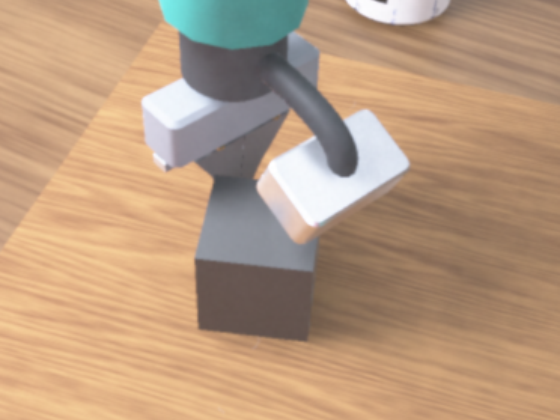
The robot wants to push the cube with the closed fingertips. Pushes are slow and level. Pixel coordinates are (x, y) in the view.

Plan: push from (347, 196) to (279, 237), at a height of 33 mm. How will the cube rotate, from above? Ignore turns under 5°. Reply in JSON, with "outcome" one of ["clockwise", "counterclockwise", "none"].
{"outcome": "none"}

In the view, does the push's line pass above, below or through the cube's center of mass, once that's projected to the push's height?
Through it

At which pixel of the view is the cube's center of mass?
(260, 258)

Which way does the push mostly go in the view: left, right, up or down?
left
